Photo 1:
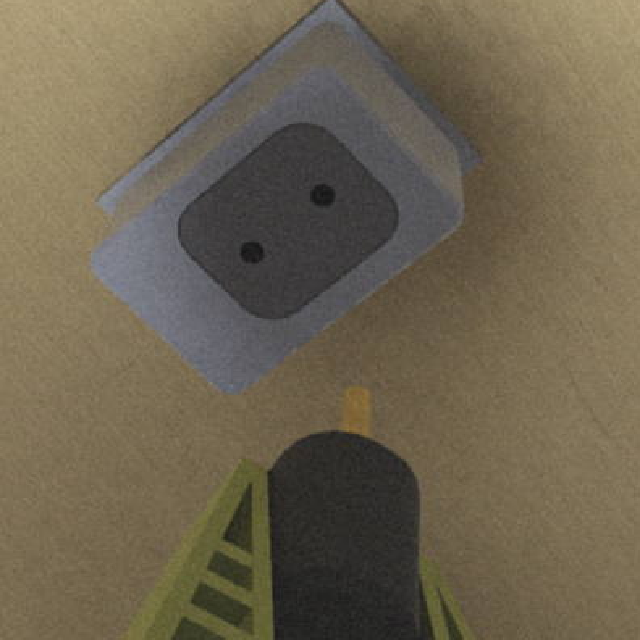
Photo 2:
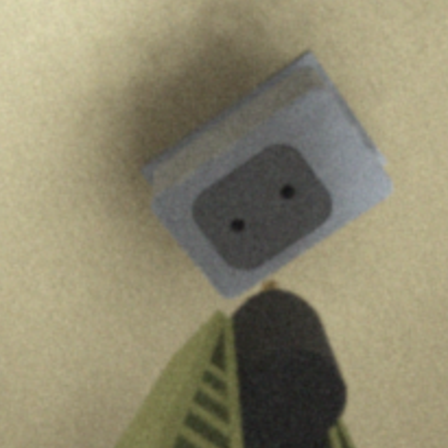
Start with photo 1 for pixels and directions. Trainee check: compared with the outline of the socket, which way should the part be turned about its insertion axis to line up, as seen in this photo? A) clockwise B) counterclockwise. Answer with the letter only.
A

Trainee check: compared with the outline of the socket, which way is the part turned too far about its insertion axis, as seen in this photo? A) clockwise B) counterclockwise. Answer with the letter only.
B

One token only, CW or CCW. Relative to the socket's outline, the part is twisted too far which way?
CCW

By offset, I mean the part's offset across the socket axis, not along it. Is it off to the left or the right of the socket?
right

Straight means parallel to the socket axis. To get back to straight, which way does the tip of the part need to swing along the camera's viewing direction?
Away from the camera
